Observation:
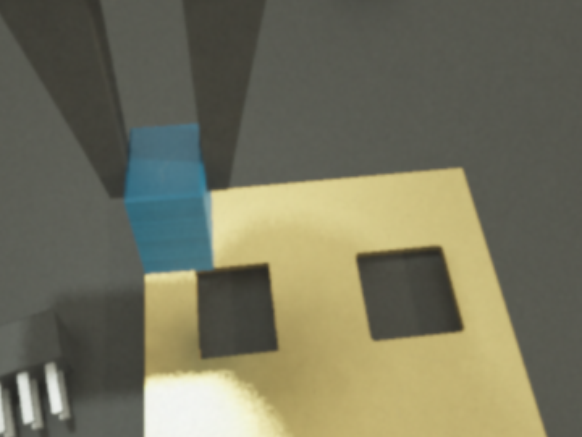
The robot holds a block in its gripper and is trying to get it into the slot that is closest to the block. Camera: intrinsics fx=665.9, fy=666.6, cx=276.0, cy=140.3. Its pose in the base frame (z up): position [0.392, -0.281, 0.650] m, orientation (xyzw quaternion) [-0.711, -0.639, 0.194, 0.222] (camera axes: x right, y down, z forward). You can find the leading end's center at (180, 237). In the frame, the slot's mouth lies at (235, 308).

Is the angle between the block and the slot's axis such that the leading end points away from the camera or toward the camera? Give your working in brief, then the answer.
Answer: If it were straight, the block would be seen about 27° from end-on
It's seen about 35° from end-on
Its tail end leans 35 - 27 = 8° away from the camera, so its leading end points toward the camera
Final answer: Toward
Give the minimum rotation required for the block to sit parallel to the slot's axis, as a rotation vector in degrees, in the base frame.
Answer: [0, 8, 0]
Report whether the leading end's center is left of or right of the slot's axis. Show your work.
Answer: Leading end at (180, 237), slot at (235, 308)
Gap along the axis ≈ 45.2 mm
Pushed straight in, it lands at (196, 298)
Its miss has a component of 36.7 px left
Scale that way ≈ 3.12 px/mm
Offset = 36.7 / 3.12 = 11.8 mm
Final answer: Left
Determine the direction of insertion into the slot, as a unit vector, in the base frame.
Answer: [0.00, 0.00, -1.00]
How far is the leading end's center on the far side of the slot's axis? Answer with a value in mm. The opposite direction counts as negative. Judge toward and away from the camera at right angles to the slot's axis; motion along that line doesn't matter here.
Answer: +6.1
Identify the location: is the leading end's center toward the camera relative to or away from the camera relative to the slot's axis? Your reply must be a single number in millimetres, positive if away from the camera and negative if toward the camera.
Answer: +6.1
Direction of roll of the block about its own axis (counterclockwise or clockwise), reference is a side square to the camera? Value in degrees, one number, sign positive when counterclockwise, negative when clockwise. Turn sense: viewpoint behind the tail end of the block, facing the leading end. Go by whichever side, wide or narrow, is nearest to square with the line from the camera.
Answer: -10
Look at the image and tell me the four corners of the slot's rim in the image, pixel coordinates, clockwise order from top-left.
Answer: (194, 269), (269, 261), (279, 351), (198, 359)
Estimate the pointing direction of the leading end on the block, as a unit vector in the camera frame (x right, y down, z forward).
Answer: [0.01, 0.67, 0.74]
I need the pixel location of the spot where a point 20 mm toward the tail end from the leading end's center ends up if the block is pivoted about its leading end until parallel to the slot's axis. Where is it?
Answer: (171, 200)
